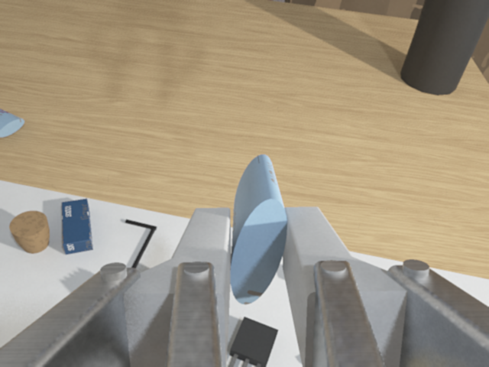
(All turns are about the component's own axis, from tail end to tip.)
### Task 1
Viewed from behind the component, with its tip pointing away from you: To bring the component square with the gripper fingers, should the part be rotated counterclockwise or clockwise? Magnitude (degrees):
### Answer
Counterclockwise, 16 degrees
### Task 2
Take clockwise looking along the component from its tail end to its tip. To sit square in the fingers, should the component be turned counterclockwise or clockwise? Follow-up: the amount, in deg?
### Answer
Counterclockwise, 16 degrees
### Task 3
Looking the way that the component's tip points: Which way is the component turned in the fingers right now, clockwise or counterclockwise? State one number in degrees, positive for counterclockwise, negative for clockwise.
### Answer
-16
